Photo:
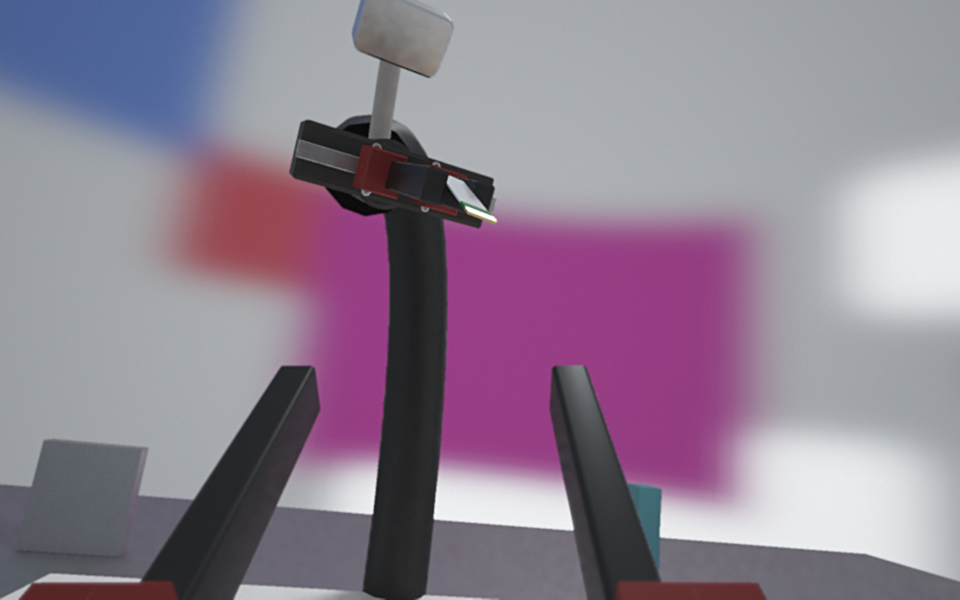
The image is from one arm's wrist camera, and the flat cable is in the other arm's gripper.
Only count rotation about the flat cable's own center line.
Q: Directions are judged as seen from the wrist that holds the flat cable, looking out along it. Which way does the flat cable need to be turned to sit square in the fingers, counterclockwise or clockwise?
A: Clockwise
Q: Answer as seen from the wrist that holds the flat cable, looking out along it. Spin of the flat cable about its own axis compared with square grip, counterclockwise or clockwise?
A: Counterclockwise
